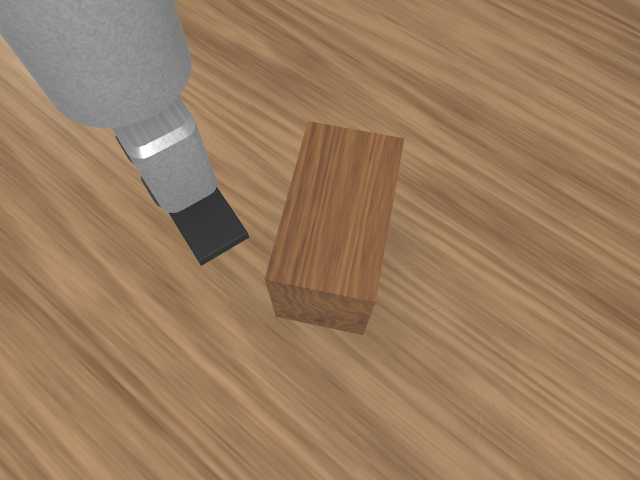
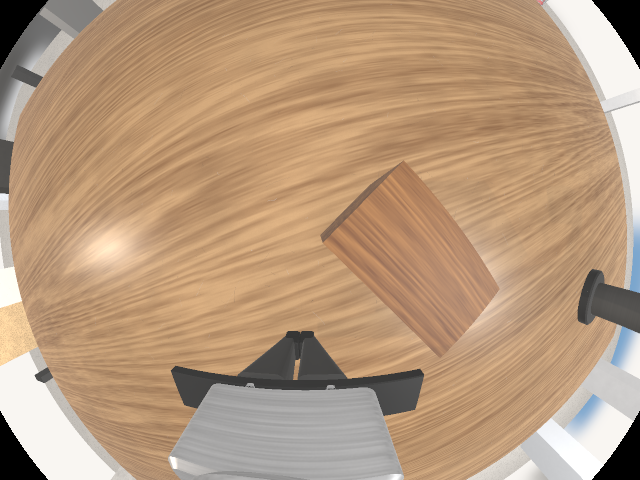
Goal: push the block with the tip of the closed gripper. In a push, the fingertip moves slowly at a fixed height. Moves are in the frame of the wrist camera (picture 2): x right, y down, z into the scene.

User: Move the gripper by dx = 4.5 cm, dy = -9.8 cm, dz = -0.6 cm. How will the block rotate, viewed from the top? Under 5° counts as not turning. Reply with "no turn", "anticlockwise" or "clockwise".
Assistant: clockwise
